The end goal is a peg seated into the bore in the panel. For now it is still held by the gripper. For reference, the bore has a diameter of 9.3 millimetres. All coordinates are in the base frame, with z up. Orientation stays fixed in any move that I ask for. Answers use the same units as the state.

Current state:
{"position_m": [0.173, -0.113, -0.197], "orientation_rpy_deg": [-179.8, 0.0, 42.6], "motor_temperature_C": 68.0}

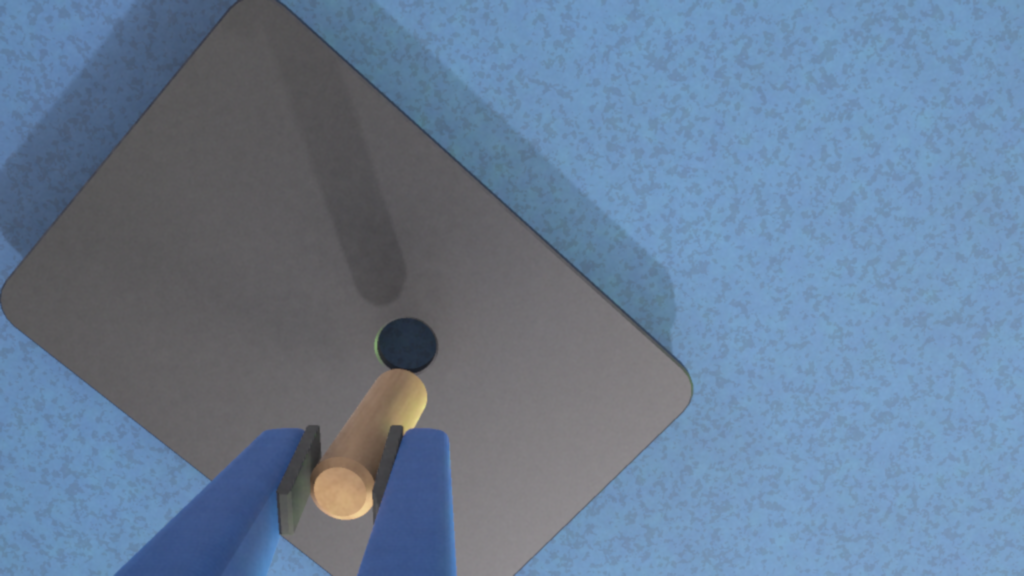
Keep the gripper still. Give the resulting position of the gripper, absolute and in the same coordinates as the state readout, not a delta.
[0.173, -0.113, -0.197]
